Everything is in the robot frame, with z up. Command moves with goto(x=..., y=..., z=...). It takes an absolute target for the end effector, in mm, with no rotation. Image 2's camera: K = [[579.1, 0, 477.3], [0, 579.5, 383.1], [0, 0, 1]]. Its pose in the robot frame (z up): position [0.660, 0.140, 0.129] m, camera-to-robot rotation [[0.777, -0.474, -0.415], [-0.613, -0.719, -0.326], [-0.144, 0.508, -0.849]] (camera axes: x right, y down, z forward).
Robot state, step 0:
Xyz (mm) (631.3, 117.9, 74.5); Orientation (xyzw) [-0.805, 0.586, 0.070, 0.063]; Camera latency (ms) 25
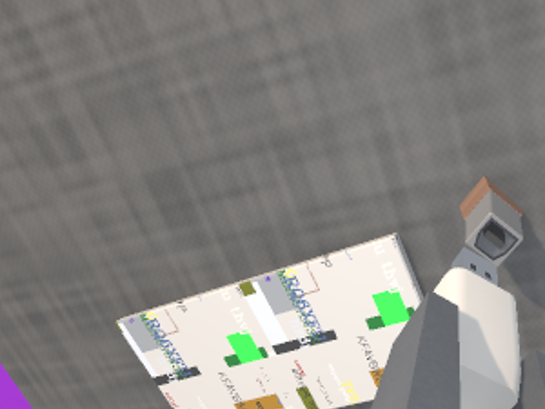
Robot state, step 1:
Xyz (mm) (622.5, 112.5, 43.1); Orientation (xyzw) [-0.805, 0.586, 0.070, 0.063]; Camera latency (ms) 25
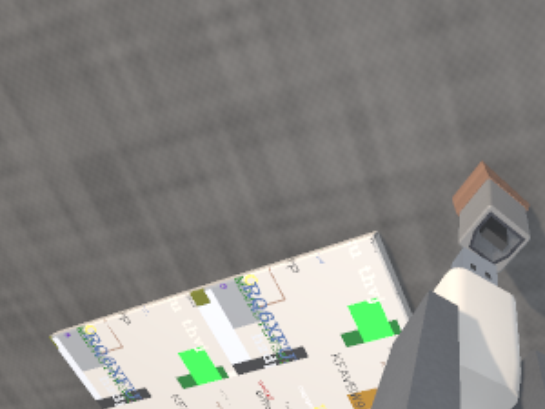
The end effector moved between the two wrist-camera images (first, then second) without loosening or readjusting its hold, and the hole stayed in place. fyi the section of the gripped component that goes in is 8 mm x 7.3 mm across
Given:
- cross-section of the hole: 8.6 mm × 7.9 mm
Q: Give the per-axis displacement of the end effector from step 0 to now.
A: (-8.8, -5.4, -31.4)

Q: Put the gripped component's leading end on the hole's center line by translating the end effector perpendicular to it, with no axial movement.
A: goto(x=626.8, y=109.7, z=42.4)
